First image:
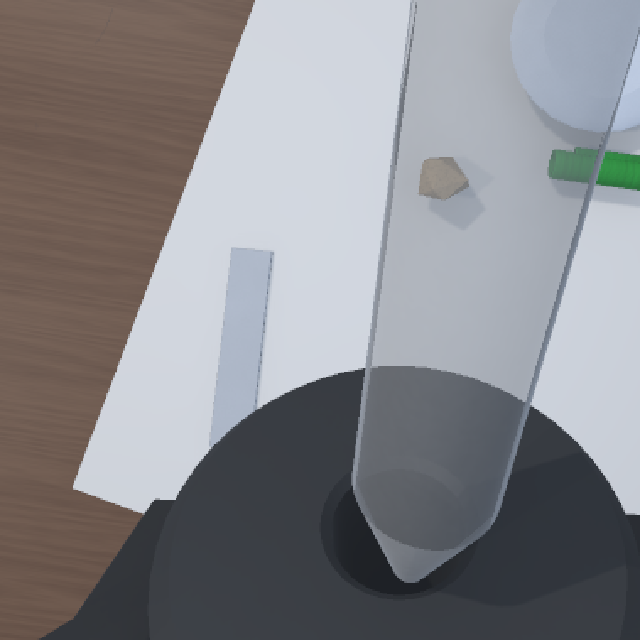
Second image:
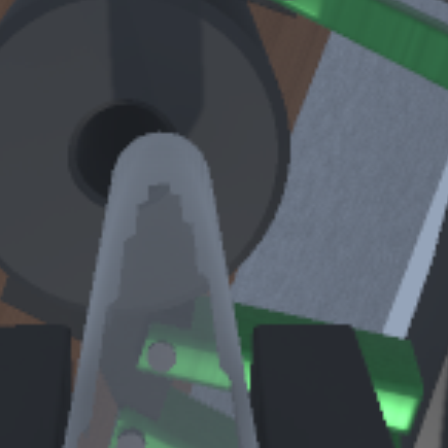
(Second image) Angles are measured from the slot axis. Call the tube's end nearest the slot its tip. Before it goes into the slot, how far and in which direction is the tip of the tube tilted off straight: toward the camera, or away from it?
6° away from the camera
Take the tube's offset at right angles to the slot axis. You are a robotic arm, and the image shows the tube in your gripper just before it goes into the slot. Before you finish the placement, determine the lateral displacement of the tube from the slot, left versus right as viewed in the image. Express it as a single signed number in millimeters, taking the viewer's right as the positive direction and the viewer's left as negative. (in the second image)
+5.3 mm
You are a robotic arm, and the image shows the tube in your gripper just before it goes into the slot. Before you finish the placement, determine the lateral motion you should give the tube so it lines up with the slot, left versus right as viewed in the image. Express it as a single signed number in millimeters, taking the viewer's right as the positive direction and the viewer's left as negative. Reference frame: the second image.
-5.3 mm
